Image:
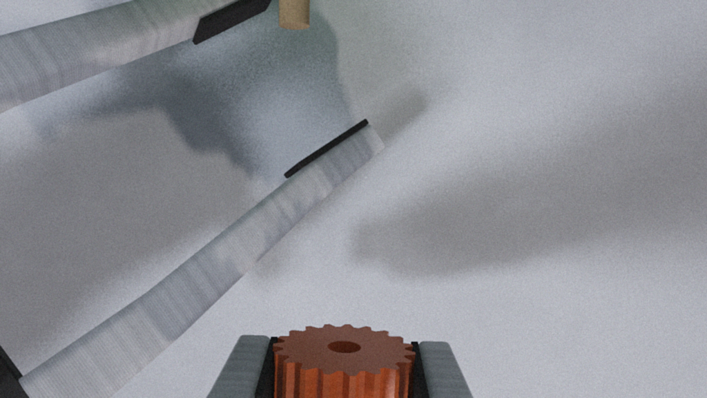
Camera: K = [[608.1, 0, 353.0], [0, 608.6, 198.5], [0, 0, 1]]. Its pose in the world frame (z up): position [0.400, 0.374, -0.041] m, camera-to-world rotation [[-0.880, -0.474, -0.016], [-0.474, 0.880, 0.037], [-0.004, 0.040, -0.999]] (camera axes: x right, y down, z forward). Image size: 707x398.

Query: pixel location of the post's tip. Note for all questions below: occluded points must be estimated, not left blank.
(294, 26)
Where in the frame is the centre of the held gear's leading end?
(344, 346)
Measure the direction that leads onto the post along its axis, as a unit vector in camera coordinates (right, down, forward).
[0.01, -1.00, -0.04]
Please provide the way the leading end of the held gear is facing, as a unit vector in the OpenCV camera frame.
[0.05, -0.99, -0.12]
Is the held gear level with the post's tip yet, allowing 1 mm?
No
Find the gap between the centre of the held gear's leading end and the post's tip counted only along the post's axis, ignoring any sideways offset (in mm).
80.5 mm
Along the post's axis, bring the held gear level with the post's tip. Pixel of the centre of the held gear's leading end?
(345, 23)
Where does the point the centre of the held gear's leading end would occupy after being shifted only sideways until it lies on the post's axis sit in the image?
(293, 342)
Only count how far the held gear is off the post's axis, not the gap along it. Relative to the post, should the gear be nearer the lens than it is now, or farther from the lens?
Farther
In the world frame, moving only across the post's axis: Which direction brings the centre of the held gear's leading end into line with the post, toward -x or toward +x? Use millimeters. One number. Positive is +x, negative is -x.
+11.5
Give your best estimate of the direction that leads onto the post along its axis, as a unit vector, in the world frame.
[0.47, -0.88, 0.00]
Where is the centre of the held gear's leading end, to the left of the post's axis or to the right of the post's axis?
Right
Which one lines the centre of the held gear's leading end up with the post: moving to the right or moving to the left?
Left
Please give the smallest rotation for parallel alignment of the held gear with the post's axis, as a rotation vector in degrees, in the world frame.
[4, 2, 2]
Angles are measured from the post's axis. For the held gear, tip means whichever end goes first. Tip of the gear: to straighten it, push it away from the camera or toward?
Away
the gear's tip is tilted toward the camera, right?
yes
